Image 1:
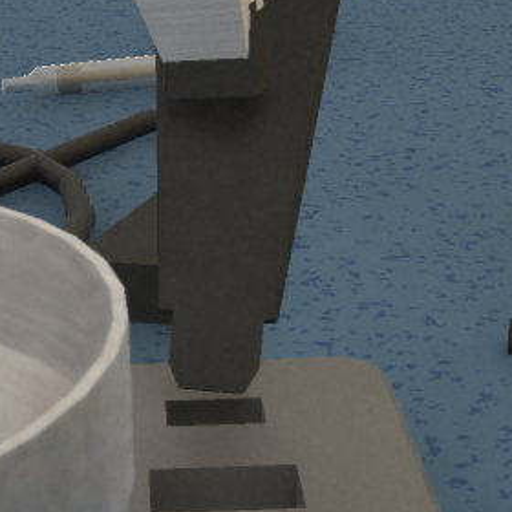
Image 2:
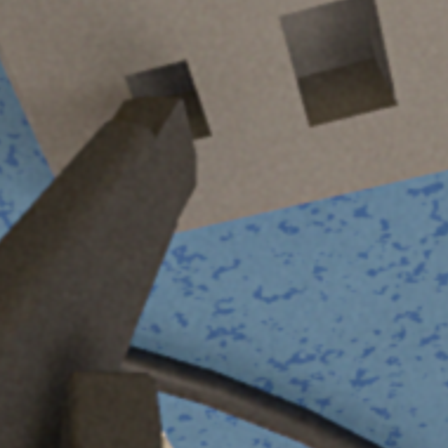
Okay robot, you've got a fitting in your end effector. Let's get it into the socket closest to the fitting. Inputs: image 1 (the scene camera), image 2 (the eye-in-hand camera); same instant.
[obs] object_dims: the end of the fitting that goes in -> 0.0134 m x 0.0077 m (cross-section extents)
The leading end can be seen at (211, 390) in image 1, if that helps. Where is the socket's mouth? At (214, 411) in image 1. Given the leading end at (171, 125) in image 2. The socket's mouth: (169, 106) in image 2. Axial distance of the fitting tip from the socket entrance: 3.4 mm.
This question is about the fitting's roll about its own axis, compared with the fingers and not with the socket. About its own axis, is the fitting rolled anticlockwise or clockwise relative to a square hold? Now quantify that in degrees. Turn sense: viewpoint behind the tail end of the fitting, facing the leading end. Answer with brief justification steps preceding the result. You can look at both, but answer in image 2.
Across its leading end, its midline runs from (153, 123) to (189, 127)
Square in the fingers, that would run from (152, 117) to (190, 132)
So it's rolled about 22° anticlockwise
Answer: 22 deg anticlockwise
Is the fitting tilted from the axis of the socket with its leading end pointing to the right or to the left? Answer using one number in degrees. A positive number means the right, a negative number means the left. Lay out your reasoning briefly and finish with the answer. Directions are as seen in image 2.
Leading end at (171, 125)
30 mm back along its center line: (77, 281)
If it were straight, that would be at (202, 302)
The difference has a component of 120.6 px to the left
At about 8.72 px/mm, that's 120.6 / 8.72 = 13.8 mm
Its tail end leans asin(13.8 / 30) = 27° that way, so its leading end points to the right
Answer: 27
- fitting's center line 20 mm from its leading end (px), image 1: (223, 258)
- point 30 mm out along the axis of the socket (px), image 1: (212, 221)
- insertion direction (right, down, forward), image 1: [0.03, 0.93, 0.37]
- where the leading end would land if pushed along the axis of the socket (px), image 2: (168, 109)
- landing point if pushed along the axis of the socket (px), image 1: (211, 411)
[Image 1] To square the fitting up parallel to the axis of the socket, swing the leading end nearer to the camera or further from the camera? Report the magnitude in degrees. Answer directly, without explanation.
27 deg further
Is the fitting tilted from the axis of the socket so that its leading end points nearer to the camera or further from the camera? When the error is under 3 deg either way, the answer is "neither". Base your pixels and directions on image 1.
nearer
